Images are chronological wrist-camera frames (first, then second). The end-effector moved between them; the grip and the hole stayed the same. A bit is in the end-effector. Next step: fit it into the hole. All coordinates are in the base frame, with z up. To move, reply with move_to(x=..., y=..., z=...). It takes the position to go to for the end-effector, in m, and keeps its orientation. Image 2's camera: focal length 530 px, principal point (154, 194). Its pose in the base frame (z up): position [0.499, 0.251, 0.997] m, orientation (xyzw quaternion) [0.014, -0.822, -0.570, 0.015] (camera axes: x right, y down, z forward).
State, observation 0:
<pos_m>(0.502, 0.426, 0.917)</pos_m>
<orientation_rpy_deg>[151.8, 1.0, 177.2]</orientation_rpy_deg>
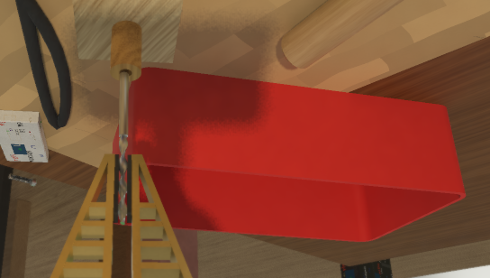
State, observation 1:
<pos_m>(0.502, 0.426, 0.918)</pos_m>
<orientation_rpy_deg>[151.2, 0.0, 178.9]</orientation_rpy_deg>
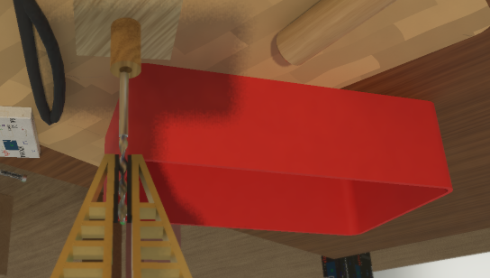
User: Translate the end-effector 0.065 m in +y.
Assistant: move_to(x=0.502, y=0.491, z=0.918)
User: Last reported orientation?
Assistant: [151.2, 0.0, 178.9]
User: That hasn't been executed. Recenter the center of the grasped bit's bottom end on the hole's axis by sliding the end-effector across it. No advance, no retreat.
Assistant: move_to(x=0.501, y=0.426, z=0.918)
